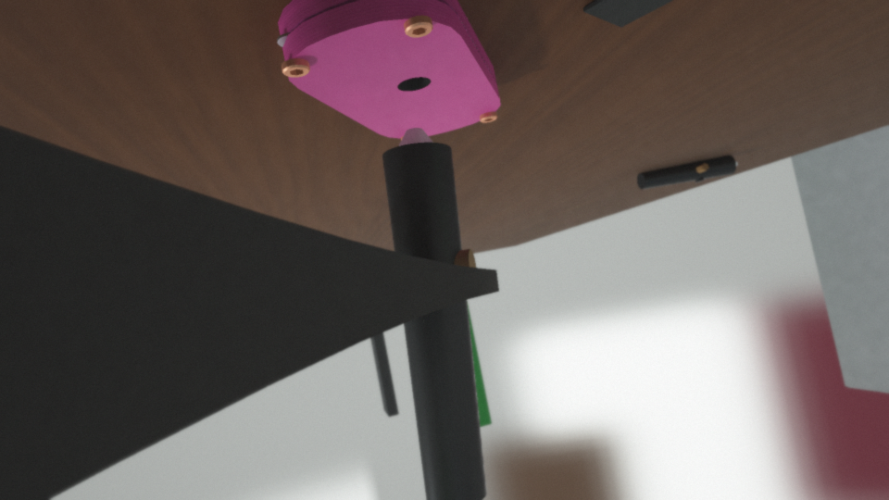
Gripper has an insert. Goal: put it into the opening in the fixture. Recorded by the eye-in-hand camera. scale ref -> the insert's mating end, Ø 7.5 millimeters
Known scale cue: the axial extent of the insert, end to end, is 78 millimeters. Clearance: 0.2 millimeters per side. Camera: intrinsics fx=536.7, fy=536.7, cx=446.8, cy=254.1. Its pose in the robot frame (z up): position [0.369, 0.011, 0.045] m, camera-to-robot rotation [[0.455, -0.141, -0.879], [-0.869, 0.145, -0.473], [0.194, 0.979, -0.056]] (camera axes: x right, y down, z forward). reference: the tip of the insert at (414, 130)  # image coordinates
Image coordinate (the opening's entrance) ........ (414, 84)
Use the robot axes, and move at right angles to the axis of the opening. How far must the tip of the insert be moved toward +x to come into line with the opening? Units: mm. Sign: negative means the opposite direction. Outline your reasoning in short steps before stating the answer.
Move to the right ≈ 2.0 mm, along [0.47, -0.88, 0.00]
Move away from the viewer ≈ 5.1 mm, along [-0.88, -0.47, 0.00]
x: 2.0 × 0.47 + 5.1 × -0.88 = -3.5 mm
Answer: -3.5
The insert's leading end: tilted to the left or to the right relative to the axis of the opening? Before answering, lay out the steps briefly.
Leading end at (414, 130)
50 mm back along its center line: (440, 360)
If it were straight, that would be at (459, 356)
The difference has a component of 18.4 px to the left
At about 4.7 px/mm, that's 18.4 / 4.7 = 3.9 mm
Its back end leans asin(3.9 / 50) = 4° that way, so its leading end points to the right
Answer: right
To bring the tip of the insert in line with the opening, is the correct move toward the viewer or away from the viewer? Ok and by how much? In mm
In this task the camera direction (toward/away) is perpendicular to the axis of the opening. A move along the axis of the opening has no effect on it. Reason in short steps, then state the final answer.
Leading end at (414, 130), opening at (414, 84)
Gap along the axis ≈ 12.2 mm
Pushed straight in, it lands at (403, 77)
Its miss has a component of 8.8 px toward the viewer
Scale that way ≈ 1.72 px/mm
Offset = 8.8 / 1.72 = 5.1 mm
Answer: 5.1 mm away
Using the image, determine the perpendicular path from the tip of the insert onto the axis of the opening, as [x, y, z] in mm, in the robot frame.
[-3.6, -4.1, 0.0]
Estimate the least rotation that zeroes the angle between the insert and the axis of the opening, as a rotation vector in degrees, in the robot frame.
[5, 1, 0]
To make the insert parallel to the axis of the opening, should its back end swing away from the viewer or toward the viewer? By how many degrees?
1° away
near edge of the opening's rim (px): (413, 77)
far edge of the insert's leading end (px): (415, 133)
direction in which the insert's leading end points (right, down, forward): [-0.12, -0.99, 0.08]
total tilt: 5°
